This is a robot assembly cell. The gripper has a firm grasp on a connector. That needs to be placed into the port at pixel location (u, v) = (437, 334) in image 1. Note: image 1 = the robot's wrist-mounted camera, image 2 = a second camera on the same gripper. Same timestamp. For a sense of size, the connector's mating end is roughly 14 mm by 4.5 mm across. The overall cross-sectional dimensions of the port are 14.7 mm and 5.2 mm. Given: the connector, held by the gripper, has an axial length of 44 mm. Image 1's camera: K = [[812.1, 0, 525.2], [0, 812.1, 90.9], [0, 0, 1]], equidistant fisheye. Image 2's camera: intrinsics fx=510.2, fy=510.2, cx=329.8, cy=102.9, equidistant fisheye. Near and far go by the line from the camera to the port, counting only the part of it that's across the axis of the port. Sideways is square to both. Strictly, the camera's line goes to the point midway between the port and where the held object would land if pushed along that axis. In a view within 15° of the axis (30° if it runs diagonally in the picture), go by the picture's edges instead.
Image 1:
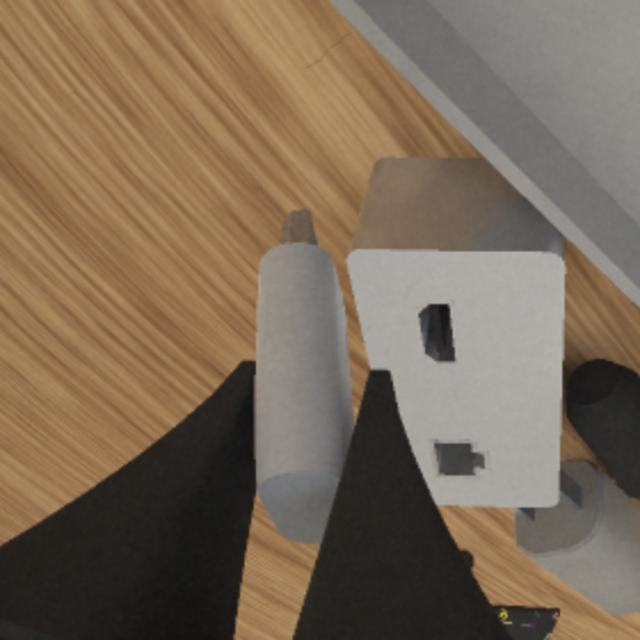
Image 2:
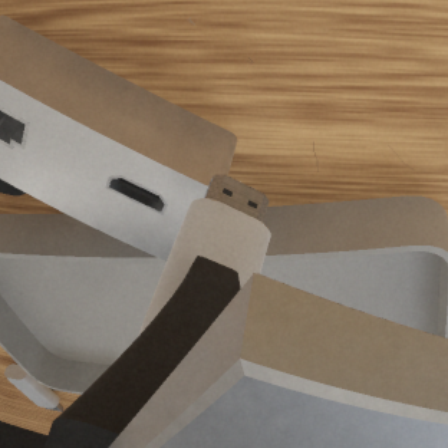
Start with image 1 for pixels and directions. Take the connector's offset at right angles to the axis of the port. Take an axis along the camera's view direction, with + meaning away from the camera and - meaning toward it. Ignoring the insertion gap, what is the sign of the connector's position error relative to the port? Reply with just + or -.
-
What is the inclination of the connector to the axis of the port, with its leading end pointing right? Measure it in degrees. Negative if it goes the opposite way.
-13
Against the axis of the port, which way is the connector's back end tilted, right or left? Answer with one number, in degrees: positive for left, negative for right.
-13
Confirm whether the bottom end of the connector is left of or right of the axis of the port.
left
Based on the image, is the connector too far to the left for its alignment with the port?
Yes
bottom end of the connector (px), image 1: (303, 244)
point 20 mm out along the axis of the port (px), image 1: (423, 433)
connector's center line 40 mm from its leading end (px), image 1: (309, 478)
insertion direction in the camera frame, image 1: [0.02, -0.53, 0.85]
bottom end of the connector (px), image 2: (241, 188)
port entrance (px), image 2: (137, 193)
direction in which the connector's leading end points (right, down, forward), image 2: [0.17, -0.67, 0.73]
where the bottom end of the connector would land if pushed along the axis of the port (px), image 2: (243, 183)
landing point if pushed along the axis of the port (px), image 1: (305, 236)
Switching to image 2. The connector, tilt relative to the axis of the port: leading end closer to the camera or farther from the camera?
closer
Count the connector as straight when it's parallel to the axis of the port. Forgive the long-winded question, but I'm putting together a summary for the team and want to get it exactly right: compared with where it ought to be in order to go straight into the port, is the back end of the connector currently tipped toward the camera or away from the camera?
Away
